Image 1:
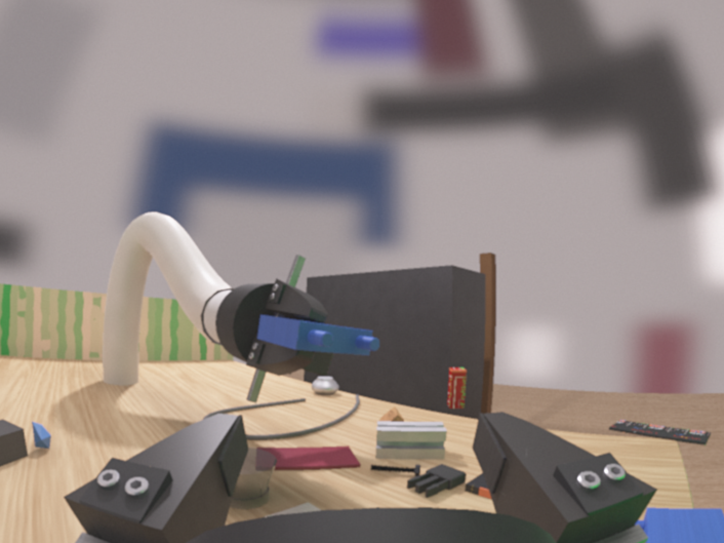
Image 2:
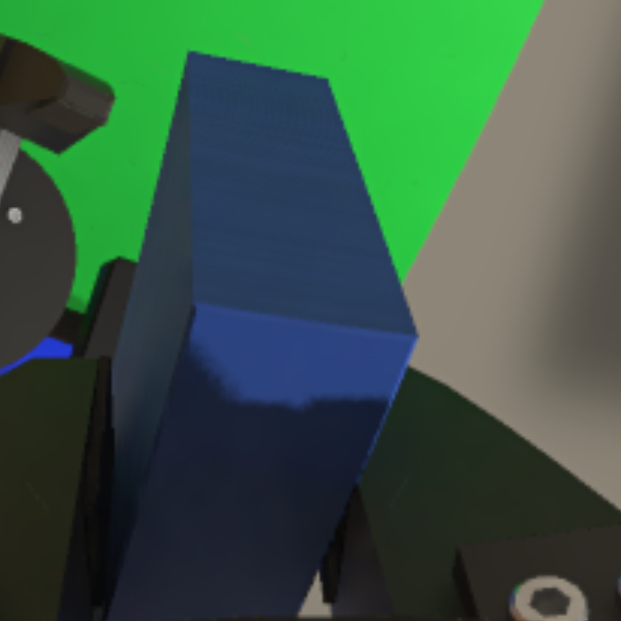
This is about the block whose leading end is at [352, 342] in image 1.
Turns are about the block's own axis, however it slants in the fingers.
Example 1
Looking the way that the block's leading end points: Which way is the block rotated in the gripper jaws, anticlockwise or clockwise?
clockwise
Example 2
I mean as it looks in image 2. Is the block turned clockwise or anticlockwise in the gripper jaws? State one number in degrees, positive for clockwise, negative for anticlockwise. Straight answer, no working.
12
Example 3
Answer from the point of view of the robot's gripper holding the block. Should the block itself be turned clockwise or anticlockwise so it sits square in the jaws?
anticlockwise
